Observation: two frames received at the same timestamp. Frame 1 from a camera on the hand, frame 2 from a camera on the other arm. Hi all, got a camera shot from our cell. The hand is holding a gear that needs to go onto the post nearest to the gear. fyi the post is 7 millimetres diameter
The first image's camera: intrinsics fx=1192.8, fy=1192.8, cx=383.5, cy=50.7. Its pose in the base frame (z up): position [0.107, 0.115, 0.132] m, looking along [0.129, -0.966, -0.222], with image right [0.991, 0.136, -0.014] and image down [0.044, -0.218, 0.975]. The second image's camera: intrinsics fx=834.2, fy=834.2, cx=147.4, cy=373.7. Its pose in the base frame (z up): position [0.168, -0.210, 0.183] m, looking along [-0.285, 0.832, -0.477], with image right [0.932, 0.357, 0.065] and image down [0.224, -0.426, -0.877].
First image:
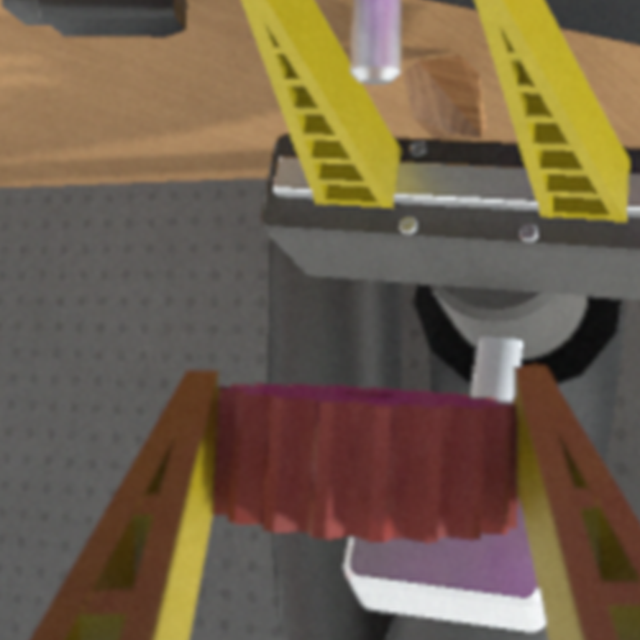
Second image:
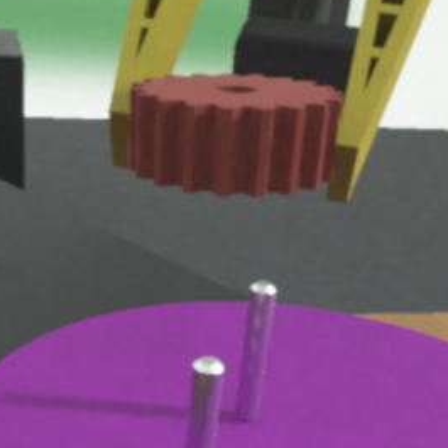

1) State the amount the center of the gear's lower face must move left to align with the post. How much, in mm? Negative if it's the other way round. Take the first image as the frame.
-0.2
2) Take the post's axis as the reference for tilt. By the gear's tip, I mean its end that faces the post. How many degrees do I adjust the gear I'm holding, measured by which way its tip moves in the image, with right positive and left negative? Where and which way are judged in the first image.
-2°
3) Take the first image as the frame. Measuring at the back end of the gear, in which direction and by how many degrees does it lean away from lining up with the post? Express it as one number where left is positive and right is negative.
+2°
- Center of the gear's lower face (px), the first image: (369, 394)
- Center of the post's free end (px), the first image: (375, 81)
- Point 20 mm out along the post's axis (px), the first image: (373, 223)
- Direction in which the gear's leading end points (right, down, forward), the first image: [0.06, -0.97, 0.22]
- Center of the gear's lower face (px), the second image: (230, 169)
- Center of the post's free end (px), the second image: (209, 360)
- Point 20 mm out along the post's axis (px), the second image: (218, 276)
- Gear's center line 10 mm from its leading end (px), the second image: (233, 117)
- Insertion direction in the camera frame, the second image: [-0.06, 0.88, 0.48]
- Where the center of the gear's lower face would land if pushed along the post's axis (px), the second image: (208, 360)
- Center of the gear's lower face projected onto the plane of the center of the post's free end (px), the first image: (374, 81)
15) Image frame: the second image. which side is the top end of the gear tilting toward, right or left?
left
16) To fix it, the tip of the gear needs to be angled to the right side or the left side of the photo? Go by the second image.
It needs to be angled to the left side.
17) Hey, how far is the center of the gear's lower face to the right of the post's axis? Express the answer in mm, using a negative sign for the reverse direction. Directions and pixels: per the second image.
-0.1
